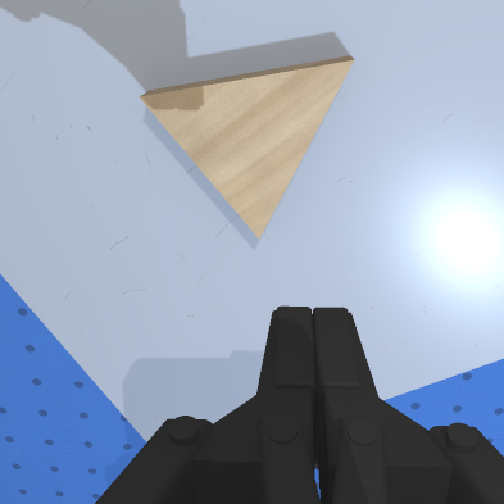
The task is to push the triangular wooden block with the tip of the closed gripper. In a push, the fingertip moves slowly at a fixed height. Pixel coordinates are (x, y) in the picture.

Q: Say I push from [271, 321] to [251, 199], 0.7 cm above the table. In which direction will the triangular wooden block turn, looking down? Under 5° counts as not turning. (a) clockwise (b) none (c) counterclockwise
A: b
